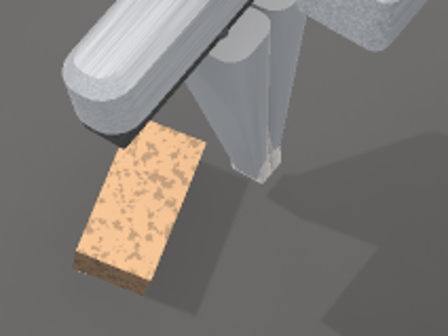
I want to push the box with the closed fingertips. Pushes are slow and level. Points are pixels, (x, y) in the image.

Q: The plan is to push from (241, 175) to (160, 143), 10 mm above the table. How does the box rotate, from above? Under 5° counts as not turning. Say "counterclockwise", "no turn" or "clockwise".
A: counterclockwise
